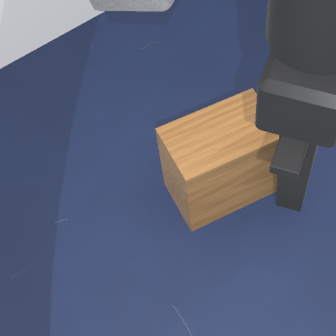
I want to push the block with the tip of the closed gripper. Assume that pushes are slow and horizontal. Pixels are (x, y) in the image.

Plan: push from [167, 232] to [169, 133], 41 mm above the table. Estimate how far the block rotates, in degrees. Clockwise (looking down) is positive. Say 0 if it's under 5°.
22

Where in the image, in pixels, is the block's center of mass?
[221, 161]
